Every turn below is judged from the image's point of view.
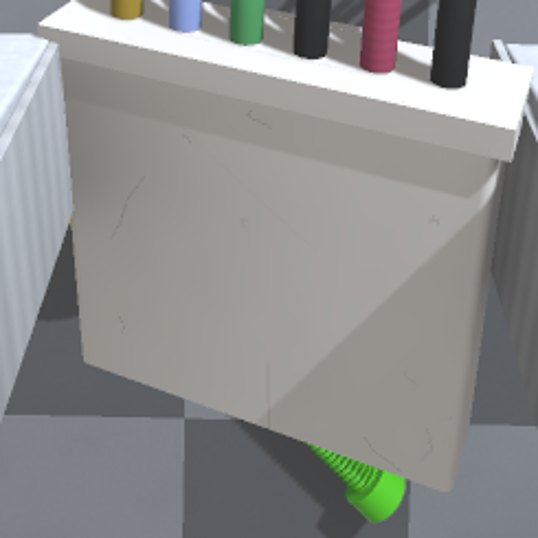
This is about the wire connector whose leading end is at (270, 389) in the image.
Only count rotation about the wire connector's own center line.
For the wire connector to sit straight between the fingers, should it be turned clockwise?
No

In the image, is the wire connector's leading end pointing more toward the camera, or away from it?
Away

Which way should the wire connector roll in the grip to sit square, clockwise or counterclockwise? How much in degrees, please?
Counterclockwise, 21.6°
